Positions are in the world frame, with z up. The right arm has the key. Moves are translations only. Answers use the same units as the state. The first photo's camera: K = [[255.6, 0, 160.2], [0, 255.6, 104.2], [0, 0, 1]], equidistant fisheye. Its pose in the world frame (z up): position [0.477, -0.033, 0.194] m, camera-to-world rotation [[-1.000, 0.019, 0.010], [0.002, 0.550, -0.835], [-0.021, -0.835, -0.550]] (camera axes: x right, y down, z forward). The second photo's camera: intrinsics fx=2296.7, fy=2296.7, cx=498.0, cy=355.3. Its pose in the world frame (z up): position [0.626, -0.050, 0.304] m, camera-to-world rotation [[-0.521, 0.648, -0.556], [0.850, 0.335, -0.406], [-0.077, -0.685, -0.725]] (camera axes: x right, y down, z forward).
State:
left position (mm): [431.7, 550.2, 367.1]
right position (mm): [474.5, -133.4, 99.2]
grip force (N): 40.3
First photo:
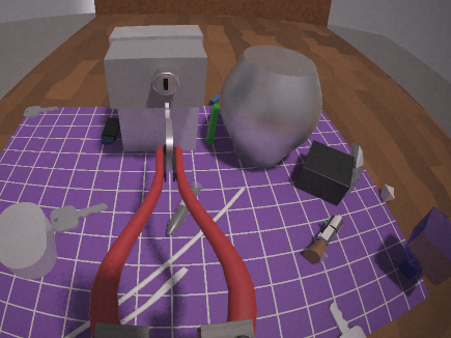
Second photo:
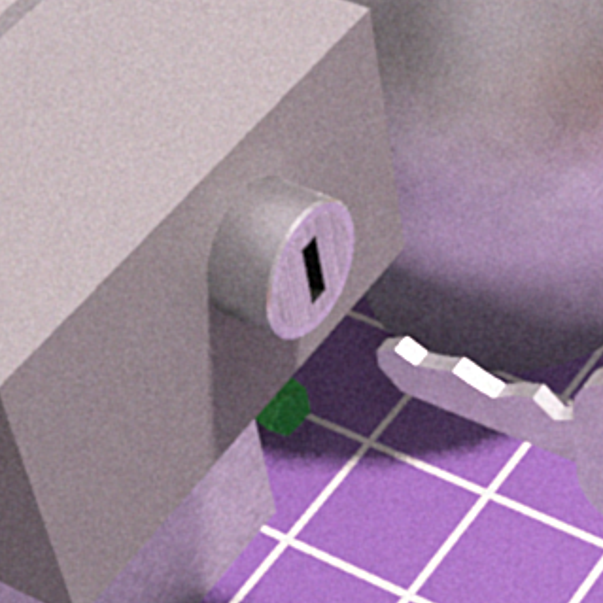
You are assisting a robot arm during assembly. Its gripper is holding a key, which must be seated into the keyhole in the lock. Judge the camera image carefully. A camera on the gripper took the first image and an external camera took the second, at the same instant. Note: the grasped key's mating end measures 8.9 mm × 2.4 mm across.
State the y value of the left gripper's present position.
550.2 mm
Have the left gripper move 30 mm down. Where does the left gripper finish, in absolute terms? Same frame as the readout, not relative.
[431.7, 550.2, 337.1]
